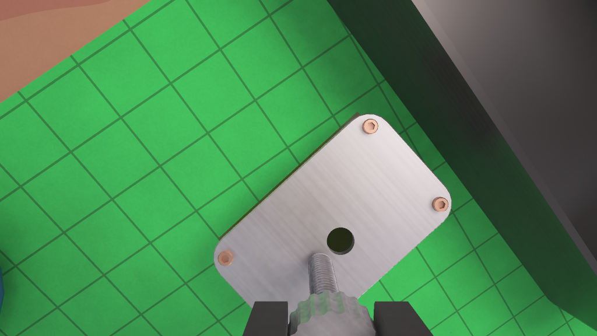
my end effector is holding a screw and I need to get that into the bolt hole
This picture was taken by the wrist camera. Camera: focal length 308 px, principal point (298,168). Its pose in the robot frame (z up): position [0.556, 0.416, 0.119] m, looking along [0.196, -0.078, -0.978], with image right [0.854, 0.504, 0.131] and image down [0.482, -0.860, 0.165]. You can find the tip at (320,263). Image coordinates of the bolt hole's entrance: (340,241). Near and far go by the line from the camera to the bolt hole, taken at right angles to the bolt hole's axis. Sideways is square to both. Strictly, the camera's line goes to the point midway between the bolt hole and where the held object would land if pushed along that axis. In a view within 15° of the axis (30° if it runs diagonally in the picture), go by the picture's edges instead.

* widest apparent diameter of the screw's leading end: 24 px
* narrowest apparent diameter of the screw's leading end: 22 px
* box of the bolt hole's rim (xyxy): [326, 227, 354, 254]
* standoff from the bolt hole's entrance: 1.7 mm
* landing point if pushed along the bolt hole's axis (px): (319,262)
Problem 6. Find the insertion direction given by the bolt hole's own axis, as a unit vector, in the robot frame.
[0.17, -0.05, -0.98]
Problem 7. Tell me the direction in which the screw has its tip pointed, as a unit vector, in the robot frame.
[0.11, 0.06, -0.99]
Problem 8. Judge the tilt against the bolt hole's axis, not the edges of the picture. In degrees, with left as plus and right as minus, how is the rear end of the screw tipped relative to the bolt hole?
+3°
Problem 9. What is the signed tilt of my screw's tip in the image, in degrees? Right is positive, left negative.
3°
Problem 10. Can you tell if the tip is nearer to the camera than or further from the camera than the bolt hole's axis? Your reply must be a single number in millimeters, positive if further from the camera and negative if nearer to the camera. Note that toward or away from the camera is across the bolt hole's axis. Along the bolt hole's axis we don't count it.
4.0
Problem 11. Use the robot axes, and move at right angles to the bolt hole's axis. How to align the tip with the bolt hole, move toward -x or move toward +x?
+x
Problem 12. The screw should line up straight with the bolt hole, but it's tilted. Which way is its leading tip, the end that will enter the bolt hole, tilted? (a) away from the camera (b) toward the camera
b
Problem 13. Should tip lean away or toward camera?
away
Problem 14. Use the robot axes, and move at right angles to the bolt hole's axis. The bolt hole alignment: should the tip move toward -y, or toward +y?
+y
